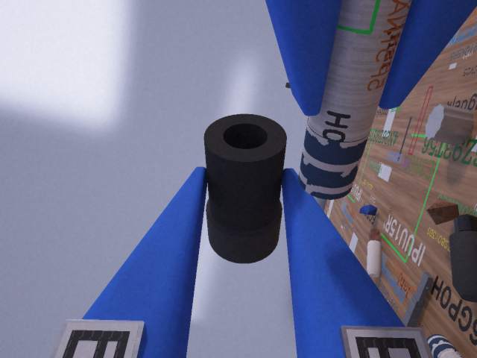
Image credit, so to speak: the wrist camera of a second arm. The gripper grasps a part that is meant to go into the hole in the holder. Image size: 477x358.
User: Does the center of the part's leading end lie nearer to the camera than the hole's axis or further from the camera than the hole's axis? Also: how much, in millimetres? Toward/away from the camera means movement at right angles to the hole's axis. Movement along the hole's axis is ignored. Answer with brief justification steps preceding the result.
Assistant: Tip at (324, 181), hole at (245, 135)
Gap along the axis ≈ 2.8 mm
Pushed straight in, it lands at (323, 189)
Its miss has a component of 45.0 px nearer to the camera
Scale that way ≈ 2.07 px/mm
Offset = 45.0 / 2.07 = 21.7 mm
Answer: nearer, 21.7 mm

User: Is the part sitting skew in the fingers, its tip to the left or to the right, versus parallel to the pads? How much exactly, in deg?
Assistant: 0°

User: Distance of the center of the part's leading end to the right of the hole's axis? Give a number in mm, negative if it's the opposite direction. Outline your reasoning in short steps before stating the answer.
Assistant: Tip at (324, 181), hole at (245, 135)
Gap along the axis ≈ 2.8 mm
Pushed straight in, it lands at (323, 189)
Its miss has a component of 82.3 px to the right
Scale that way ≈ 3.33 px/mm
Offset = 82.3 / 3.33 = 24.7 mm
Answer: +24.7

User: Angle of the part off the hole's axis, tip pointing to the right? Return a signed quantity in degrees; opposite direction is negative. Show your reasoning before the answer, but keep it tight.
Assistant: Tip at (324, 181)
30 mm back along its center line: (349, 76)
If it were straight, that would be at (349, 76)
The difference has a component of 0.5 px to the right
At about 4.91 px/mm, that's 0.5 / 4.91 = 0.1 mm
Its back end leans asin(0.1 / 30) = 0° that way
Answer: 0
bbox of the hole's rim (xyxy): [223, 123, 267, 149]
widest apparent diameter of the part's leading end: 55 px
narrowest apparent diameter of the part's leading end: 35 px
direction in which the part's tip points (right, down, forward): [0.00, 0.74, 0.68]
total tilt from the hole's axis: 1°
